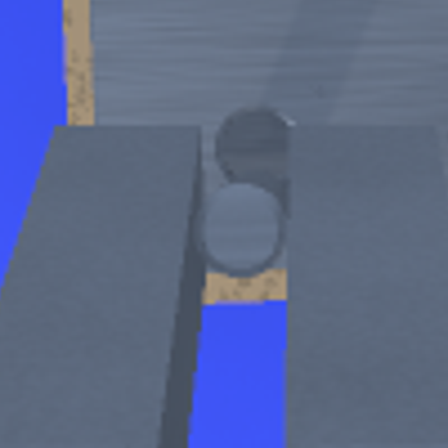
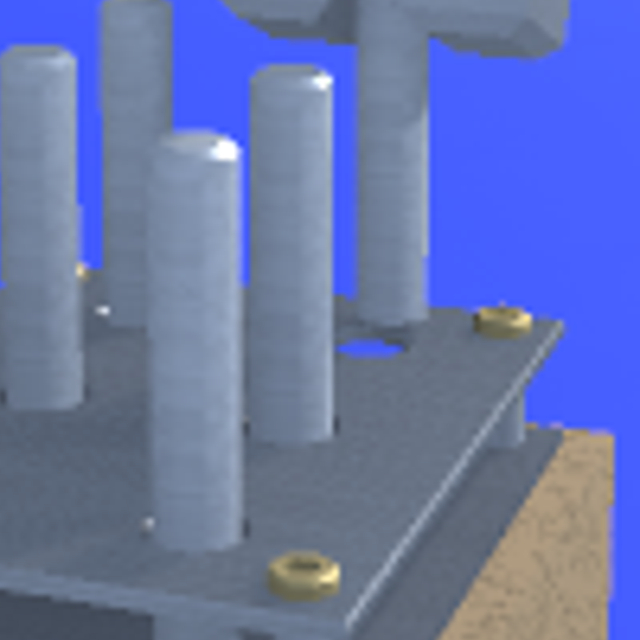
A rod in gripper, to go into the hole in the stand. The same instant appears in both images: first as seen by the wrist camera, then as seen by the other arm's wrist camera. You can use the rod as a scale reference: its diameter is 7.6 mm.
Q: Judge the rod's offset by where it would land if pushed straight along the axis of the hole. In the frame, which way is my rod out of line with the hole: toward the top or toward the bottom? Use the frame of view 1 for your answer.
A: bottom
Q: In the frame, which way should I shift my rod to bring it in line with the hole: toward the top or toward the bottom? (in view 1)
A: top
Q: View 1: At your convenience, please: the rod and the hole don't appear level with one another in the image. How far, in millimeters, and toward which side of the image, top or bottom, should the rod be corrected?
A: Toward the top, 6 mm
